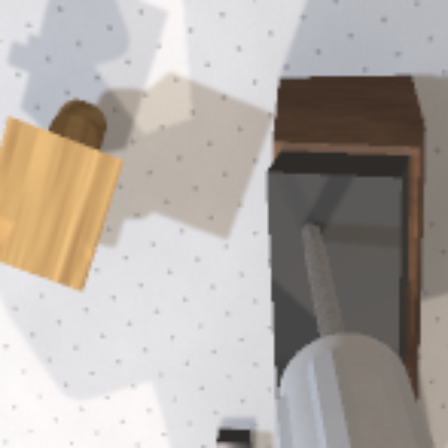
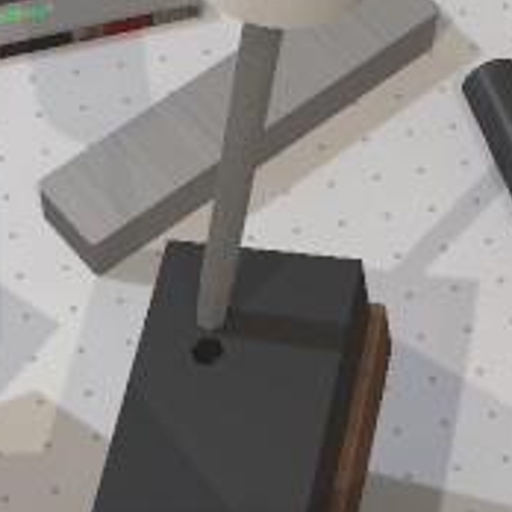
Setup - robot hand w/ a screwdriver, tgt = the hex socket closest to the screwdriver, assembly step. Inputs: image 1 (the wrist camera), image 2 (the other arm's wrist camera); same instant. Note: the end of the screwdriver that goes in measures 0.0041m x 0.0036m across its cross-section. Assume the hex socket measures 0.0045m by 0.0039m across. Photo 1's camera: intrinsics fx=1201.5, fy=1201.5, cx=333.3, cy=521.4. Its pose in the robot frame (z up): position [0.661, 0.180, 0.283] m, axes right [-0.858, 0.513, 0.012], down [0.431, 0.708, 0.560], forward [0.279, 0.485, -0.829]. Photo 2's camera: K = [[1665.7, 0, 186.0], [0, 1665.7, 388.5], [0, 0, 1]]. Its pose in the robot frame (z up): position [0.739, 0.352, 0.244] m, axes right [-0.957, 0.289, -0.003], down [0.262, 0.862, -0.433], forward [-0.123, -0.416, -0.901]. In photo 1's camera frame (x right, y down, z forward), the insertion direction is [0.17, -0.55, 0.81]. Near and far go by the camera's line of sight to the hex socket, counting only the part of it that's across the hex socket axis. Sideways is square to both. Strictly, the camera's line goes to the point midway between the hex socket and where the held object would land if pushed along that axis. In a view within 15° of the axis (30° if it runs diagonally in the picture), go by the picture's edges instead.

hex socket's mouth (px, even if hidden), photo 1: [315, 253]
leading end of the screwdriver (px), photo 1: [311, 232]
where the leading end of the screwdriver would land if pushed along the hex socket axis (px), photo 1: [311, 231]
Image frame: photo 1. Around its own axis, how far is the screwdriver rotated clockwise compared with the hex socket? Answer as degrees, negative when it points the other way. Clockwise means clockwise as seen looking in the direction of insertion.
17
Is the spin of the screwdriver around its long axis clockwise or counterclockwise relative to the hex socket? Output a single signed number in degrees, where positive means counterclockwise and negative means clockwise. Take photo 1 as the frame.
-17
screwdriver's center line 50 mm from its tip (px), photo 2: [252, 88]
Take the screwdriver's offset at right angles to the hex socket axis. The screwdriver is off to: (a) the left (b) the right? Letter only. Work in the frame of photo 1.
a
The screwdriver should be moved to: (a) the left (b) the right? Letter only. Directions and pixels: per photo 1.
b
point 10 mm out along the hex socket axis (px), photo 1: [305, 272]
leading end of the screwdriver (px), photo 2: [209, 318]
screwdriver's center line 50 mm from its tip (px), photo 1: [332, 333]
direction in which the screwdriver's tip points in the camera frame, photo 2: [-0.08, 0.44, 0.90]
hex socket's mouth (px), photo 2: [207, 351]
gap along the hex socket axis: 0.6 mm
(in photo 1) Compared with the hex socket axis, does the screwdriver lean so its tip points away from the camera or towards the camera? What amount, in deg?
away, 8°
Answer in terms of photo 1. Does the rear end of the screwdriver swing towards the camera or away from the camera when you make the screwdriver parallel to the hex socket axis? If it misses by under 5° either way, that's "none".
away
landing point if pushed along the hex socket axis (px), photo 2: [210, 320]
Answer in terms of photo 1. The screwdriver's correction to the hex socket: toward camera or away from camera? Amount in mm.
Away from camera, 3.8 mm.
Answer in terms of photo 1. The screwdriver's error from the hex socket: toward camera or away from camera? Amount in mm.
Toward camera, 3.8 mm.
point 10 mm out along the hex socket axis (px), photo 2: [193, 312]
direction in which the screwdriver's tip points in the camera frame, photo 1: [-0.09, -0.54, 0.84]
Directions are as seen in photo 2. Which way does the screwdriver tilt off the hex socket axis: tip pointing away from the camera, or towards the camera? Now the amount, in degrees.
away, 6°
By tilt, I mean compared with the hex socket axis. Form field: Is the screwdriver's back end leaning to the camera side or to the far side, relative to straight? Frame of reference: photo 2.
The back end leans 6° to the camera side.
